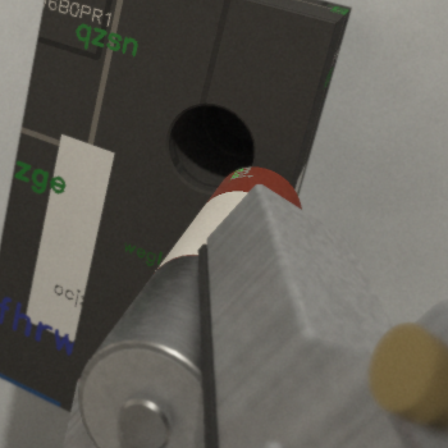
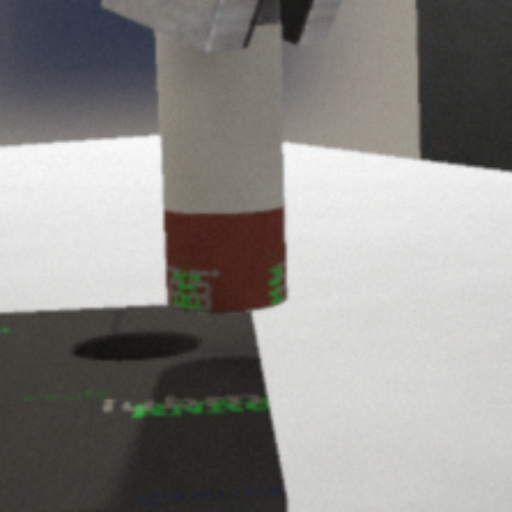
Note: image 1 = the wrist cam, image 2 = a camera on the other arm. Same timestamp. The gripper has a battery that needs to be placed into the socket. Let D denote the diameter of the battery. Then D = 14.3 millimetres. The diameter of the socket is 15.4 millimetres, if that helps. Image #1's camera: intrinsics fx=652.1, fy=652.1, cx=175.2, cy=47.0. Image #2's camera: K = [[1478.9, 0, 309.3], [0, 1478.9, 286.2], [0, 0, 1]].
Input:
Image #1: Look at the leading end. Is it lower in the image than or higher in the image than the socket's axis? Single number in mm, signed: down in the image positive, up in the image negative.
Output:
7
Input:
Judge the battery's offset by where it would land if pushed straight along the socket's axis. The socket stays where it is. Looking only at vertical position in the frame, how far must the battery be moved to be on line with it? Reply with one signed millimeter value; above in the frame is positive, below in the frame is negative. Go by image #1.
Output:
+7 mm
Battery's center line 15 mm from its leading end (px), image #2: (223, 176)
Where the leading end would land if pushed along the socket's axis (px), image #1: (264, 197)
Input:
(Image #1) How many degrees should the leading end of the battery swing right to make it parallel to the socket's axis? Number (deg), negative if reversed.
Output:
1
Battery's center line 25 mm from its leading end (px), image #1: (218, 283)
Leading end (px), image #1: (257, 209)
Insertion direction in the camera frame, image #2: [0.04, 0.98, 0.18]
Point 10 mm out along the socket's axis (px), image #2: (131, 264)
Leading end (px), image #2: (227, 302)
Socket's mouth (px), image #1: (209, 149)
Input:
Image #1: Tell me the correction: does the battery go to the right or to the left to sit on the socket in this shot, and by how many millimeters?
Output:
To the left, 10 millimeters
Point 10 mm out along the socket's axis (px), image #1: (192, 166)
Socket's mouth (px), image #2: (136, 345)
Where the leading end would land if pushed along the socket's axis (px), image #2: (229, 349)
